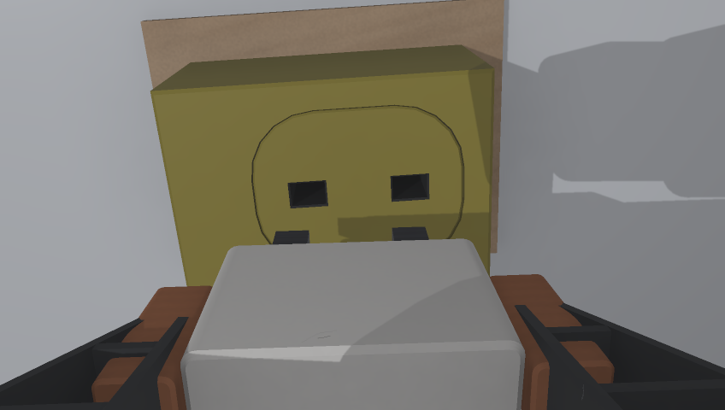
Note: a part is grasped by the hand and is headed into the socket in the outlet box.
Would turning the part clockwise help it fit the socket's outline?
No.

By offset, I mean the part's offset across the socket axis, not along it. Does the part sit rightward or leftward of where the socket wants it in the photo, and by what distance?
Leftward, 2 mm

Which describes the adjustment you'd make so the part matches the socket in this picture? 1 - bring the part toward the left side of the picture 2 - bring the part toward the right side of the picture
2

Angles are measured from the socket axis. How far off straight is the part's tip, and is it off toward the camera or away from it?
2°, away from the camera

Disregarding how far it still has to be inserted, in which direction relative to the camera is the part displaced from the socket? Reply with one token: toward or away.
away

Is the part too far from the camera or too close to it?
Too far from the camera, by 3 mm.

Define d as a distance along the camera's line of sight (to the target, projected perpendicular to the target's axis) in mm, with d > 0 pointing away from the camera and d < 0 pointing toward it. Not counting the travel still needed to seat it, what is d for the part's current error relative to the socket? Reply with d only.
3
